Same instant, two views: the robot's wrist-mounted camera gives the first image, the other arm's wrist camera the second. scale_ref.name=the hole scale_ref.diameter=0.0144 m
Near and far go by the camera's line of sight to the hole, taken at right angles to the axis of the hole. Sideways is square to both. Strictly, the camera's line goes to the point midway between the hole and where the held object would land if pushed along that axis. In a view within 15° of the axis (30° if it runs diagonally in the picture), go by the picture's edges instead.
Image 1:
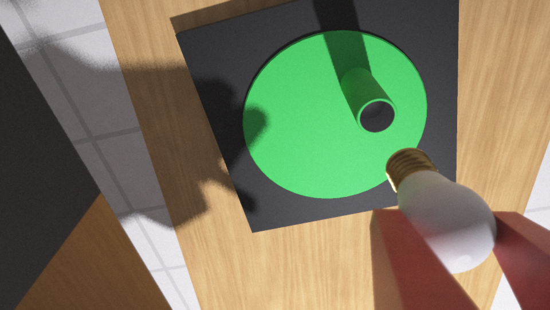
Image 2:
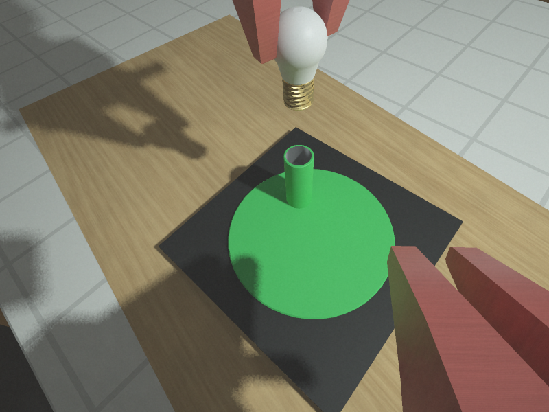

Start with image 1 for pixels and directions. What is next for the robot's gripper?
It's lined up and straight, so guide it straight in.
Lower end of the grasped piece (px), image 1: (406, 164)
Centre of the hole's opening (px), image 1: (377, 117)
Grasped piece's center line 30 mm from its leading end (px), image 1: (445, 229)
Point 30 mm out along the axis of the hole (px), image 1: (399, 153)
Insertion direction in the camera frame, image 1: [0.01, -0.51, 0.86]
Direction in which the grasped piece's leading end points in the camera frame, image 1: [0.01, -0.51, 0.86]
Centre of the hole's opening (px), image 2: (298, 155)
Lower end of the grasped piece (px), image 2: (298, 101)
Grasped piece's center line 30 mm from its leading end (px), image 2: (297, 37)
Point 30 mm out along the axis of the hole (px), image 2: (298, 113)
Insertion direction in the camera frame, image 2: [0.06, 0.56, 0.83]
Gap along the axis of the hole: 0.037 m
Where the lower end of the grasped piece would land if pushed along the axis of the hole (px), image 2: (298, 155)
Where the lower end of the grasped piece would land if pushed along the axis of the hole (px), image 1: (377, 117)
